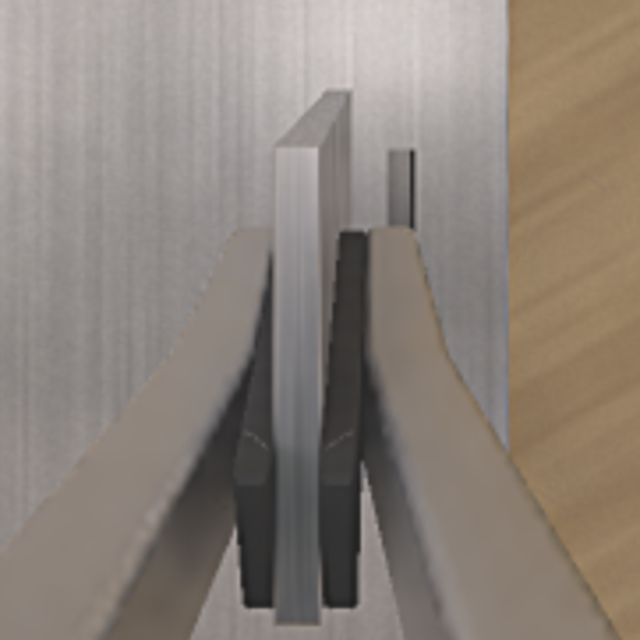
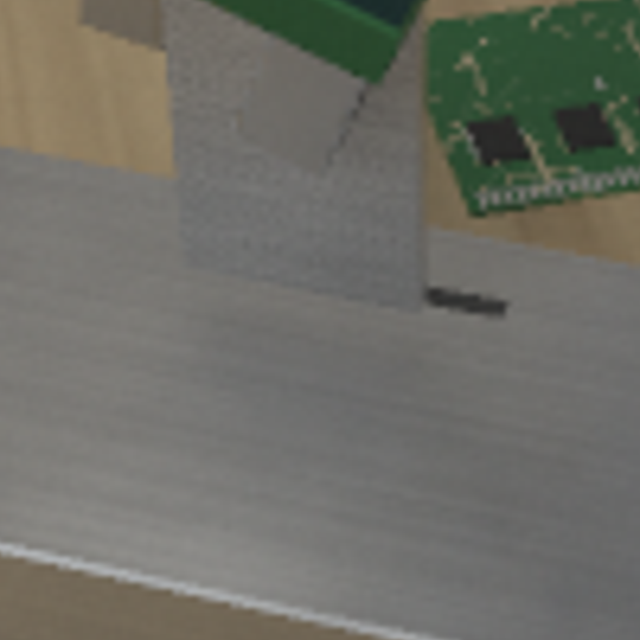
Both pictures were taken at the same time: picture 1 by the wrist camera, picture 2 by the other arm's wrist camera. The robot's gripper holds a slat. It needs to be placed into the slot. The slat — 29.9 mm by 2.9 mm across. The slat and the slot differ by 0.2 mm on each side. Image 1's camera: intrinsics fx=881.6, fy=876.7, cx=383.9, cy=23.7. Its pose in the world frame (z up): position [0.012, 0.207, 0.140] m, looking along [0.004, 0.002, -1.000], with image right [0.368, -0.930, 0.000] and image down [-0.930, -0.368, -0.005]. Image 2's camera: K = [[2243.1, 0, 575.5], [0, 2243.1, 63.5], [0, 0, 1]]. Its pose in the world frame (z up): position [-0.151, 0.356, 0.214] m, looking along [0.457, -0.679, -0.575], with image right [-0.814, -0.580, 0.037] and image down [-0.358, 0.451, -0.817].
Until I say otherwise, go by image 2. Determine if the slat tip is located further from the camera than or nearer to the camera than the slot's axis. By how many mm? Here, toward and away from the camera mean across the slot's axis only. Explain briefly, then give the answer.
Image 2: tip at [304, 283], slot at [387, 287]
Image 1: tip at [339, 215], slot at [401, 271]
Let g be the gap along the axis, d the offset away from image 2's camera, and s the offset to the right in image 2
s ≈ -10.1 mm
In image 2 it looks 0.7 mm out along the axis: 0.76 g + 0.65 d + 0.02 s = 0.7
In image 1 it looks -6.9 mm across the axis (right is positive): 0.96 d + 0.27 s = -6.9
Solving: g = 4.9 mm, d = -4.3 mm
Answer: nearer, 4.3 mm
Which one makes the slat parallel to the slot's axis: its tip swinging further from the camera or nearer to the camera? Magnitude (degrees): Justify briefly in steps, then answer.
If it were straight, the slat would be seen about 49° from end-on
It's seen about 49° from end-on
Its rear end leans 49 - 49 = 0°
Answer: 0°
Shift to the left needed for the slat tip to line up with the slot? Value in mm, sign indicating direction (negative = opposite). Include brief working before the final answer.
Tip at [304, 283], slot at [387, 287]
Gap along the axis ≈ 4.8 mm
Pushed straight in, it lands at [305, 314]
Its miss has a component of 82.4 px to the left
Scale that way ≈ 8.2 px/mm
Offset = 82.4 / 8.2 = 10.0 mm
Answer: -10.0
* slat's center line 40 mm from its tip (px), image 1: [310, 332]
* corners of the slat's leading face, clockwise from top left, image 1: [326, 89], [351, 89], [351, 341], [326, 341]
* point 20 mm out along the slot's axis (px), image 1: [405, 326]
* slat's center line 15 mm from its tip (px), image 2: [300, 186]
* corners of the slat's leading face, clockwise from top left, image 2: [192, 253], [426, 299], [419, 314], [183, 268]
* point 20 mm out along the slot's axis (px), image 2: [385, 159]
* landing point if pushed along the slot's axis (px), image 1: [341, 207]
